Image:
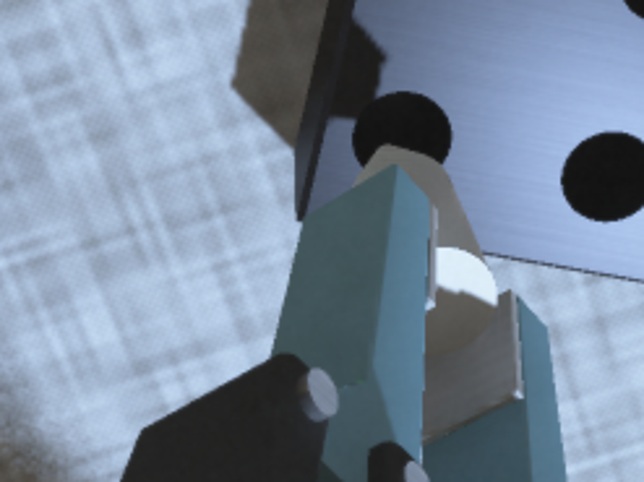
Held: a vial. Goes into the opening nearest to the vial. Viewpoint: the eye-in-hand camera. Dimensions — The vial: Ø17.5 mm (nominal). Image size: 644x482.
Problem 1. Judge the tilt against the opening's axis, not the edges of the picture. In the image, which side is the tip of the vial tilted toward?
Left
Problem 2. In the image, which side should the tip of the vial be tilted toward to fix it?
Right
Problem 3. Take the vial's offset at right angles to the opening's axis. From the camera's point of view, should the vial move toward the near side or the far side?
Toward the far side.
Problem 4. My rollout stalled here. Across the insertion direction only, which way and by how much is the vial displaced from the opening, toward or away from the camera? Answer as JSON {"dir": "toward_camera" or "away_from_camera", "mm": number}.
{"dir": "toward_camera", "mm": 2}
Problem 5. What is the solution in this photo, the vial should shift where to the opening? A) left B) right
B
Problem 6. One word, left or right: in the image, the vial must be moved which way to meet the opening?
right
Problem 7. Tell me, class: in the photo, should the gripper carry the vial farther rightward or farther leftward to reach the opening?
It should carry it farther rightward.
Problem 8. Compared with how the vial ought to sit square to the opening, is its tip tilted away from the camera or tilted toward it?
Toward it
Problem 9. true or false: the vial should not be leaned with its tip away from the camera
false
